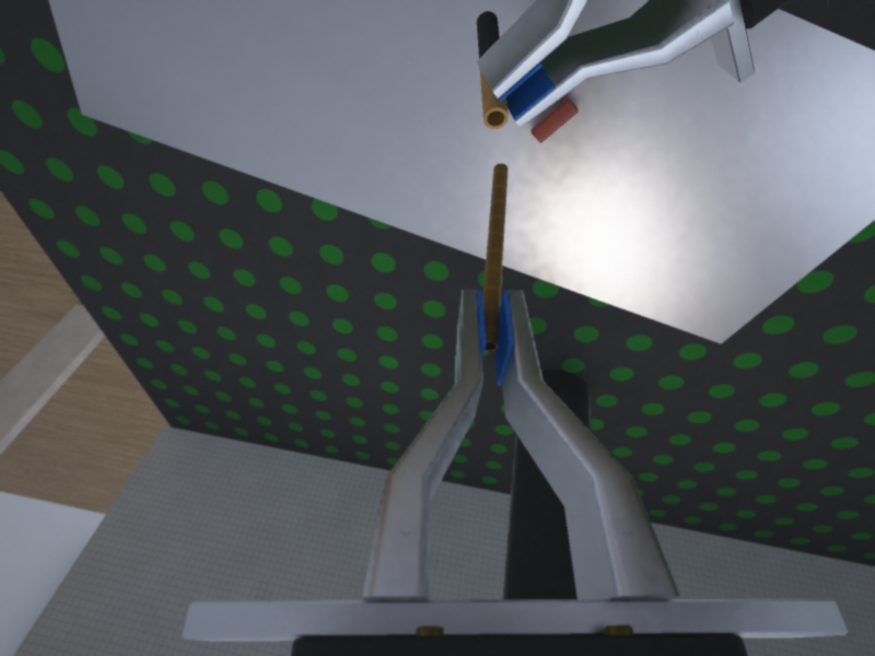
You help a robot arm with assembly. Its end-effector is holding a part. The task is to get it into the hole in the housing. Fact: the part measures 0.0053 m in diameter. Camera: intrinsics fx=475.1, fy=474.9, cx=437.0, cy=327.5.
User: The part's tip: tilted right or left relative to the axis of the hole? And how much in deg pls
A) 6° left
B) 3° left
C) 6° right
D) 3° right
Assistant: C
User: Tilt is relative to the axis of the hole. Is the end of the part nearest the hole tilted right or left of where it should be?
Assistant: right
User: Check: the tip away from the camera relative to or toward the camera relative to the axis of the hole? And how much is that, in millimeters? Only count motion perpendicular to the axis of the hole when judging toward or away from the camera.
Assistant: away, 5.6 mm
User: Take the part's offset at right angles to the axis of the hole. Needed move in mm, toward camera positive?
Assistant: 5.6 mm
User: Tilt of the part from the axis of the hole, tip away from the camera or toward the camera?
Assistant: away
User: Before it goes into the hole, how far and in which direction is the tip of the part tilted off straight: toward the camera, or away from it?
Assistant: 4° away from the camera
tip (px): (500, 169)
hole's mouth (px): (495, 118)
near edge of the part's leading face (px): (500, 163)
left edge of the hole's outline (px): (487, 120)
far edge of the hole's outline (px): (496, 126)
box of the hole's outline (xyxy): [487, 111, 504, 126]
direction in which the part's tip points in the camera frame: [0.12, -0.85, 0.51]
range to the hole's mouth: 19.2 cm
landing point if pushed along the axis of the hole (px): (497, 131)
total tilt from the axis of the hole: 7°
